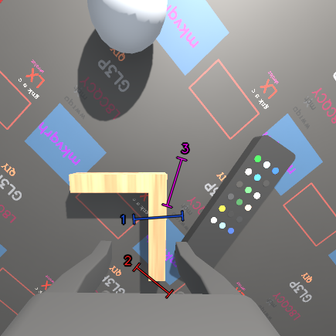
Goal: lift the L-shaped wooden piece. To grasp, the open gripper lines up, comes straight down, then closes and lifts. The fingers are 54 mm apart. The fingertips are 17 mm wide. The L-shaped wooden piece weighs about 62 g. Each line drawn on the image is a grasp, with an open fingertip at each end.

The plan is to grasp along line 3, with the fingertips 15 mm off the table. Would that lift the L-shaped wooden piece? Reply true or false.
false
